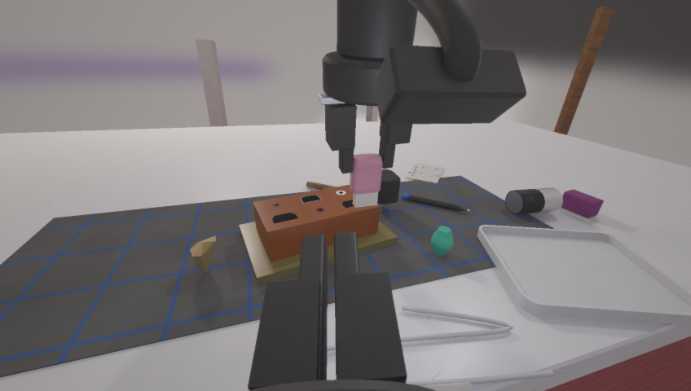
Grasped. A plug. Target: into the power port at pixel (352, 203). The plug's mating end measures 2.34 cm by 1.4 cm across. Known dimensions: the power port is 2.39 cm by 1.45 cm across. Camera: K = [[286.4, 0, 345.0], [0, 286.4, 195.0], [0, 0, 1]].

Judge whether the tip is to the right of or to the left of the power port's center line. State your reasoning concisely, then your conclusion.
Tip at (363, 203), power port at (352, 203)
Gap along the axis ≈ 9.1 mm
Pushed straight in, it lands at (363, 211)
Its miss has a component of 11.2 px to the right
Scale that way ≈ 0.94 px/mm
Offset = 11.2 / 0.94 = 11.9 mm
So: right
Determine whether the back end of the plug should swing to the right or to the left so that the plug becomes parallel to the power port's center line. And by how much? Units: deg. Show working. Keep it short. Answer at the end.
Tip at (363, 203)
50 mm back along its center line: (367, 156)
If it were straight, that would be at (367, 156)
The difference has a component of 0.0 px to the right
At about 1.06 px/mm, that's 0.0 / 1.06 = 0.0 mm
Its back end leans asin(0.0 / 50) = 0° that way
So: 0°
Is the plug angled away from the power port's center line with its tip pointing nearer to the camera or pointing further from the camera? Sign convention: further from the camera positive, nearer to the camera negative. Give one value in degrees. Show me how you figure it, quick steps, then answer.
If it were straight, the plug would be seen about 63° from end-on
It's seen about 62° from end-on
Its back end leans 63 - 62 = 1° nearer to the camera, so its tip points further from the camera
So: 1
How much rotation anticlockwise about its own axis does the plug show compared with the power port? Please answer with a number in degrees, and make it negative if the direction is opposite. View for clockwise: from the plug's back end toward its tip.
-11
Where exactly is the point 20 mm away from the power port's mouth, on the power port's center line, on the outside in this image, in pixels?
(353, 186)
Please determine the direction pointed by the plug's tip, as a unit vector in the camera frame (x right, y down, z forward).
[-0.03, 0.90, 0.44]
